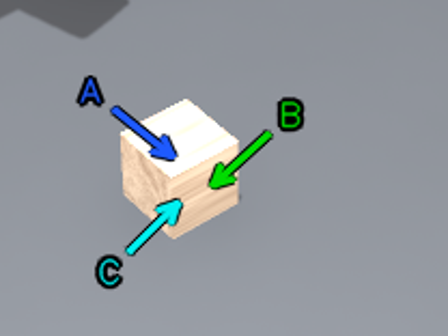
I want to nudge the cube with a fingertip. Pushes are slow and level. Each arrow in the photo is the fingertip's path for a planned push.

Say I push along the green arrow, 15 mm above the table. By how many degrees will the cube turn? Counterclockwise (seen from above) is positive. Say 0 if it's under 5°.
-24
